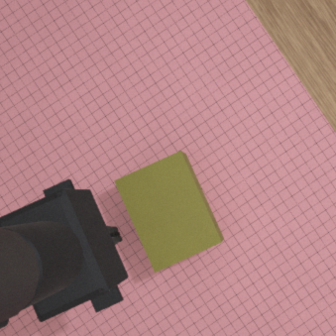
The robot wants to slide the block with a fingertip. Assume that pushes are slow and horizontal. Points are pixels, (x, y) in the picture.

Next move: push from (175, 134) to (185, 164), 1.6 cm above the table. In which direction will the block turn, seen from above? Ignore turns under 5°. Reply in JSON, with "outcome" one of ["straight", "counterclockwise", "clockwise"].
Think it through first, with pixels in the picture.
In the picture, it goes mostly down.
The center of mass is at (171, 210).
The push's line passes right of the center of mass.
Pushing down, right of the center of mass, turns it clockwise.
Answer: {"outcome": "clockwise"}
